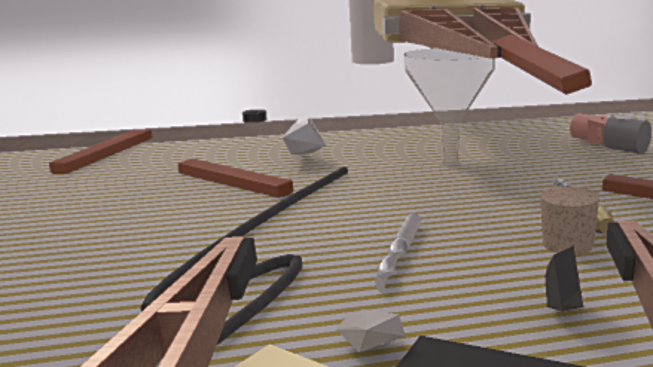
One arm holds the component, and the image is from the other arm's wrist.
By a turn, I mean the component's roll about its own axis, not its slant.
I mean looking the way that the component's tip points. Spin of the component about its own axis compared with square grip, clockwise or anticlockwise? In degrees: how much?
15° clockwise
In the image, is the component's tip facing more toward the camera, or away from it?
Toward
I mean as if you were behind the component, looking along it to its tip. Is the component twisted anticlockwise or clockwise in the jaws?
Clockwise
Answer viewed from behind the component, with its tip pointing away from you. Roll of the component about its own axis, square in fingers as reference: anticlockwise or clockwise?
Clockwise
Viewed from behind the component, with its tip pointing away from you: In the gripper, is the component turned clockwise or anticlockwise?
Clockwise
